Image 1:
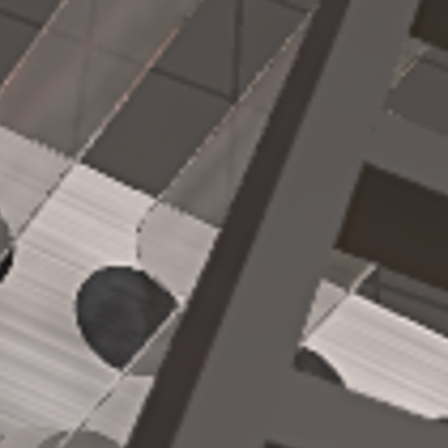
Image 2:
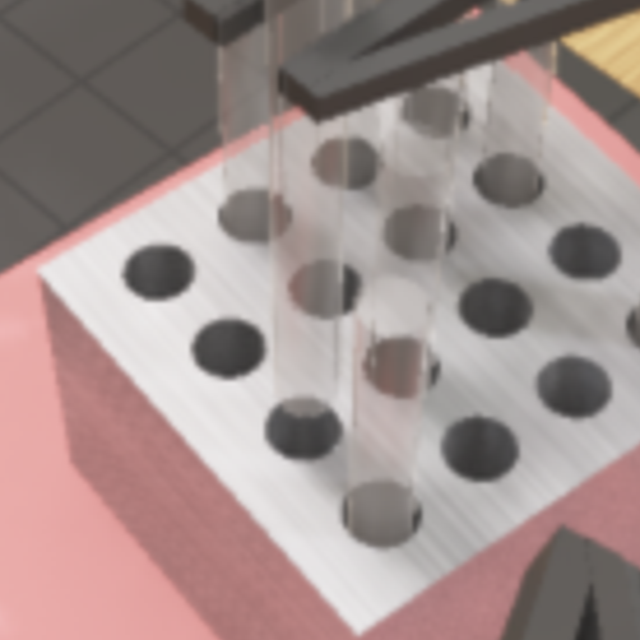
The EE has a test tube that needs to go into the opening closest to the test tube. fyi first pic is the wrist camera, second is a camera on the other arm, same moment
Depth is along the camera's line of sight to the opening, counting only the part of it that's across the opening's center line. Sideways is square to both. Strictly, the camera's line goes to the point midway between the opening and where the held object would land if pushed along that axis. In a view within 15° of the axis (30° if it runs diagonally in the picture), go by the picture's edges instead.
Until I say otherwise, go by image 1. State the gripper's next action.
It's lined up and straight, so slide it straight in.
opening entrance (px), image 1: (132, 319)
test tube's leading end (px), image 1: (176, 256)
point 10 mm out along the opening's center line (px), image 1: (189, 252)
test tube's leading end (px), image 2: (306, 391)
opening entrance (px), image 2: (303, 428)
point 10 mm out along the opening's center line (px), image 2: (303, 384)
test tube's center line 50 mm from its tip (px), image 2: (307, 123)
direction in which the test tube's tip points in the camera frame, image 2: [-0.03, 0.48, 0.88]
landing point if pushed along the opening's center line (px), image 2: (306, 431)
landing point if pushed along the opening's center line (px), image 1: (125, 317)
